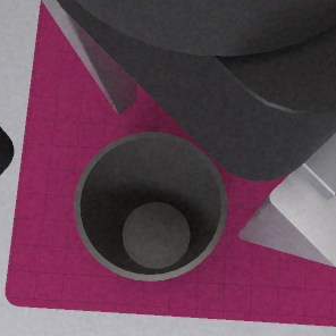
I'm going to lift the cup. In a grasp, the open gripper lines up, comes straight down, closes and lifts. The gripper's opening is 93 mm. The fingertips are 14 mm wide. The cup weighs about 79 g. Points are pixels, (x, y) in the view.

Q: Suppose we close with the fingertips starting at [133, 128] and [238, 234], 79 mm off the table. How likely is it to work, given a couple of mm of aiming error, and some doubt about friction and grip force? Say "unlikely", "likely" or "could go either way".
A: could go either way
